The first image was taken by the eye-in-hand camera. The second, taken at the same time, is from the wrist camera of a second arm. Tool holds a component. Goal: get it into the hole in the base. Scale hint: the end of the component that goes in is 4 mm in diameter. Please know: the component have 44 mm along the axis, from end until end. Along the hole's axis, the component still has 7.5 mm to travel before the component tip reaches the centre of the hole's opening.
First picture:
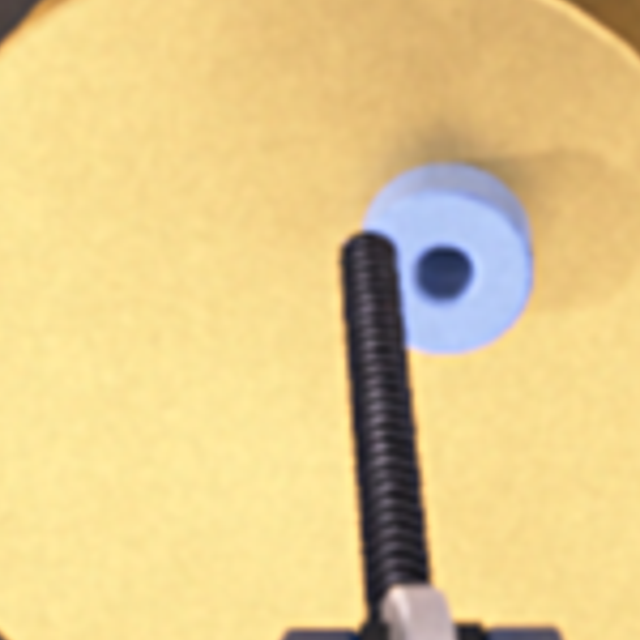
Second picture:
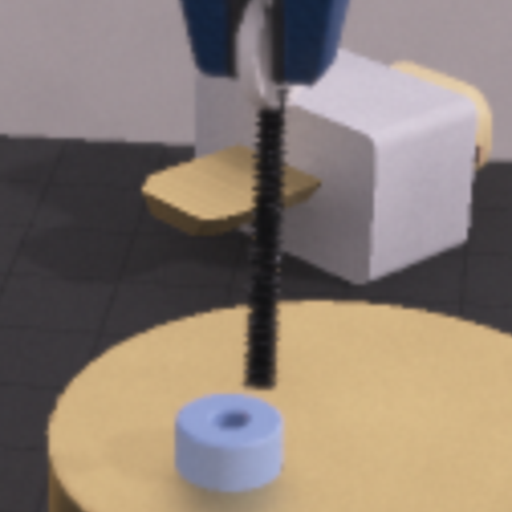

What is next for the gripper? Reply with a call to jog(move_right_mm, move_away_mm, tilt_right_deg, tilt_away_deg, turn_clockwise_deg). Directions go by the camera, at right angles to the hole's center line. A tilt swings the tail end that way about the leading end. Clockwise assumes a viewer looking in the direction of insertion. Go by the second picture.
jog(-3.3, 5.8, -1, -20, 0)
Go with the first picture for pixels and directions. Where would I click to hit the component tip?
[367, 251]
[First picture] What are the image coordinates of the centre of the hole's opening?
[445, 275]
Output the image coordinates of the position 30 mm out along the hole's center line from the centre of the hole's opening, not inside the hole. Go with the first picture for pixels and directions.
[438, 468]
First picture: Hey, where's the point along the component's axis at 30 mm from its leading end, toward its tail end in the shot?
[400, 608]
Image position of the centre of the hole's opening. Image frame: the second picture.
[229, 418]
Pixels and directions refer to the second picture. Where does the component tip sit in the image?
[259, 386]
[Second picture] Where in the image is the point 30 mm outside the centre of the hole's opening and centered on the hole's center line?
[236, 179]
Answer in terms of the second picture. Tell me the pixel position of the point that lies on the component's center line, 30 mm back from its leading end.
[271, 115]
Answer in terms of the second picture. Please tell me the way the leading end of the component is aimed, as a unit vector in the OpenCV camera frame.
[-0.02, 0.98, 0.18]
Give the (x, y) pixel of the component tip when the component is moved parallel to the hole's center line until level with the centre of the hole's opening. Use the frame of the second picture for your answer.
[257, 444]
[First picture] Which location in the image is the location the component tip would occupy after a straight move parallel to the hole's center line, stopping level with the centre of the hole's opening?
[373, 214]
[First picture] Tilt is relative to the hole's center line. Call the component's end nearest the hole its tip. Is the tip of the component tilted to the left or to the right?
The tip is tilted to the left.
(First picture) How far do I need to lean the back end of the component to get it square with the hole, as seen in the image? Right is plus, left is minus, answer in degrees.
-7°
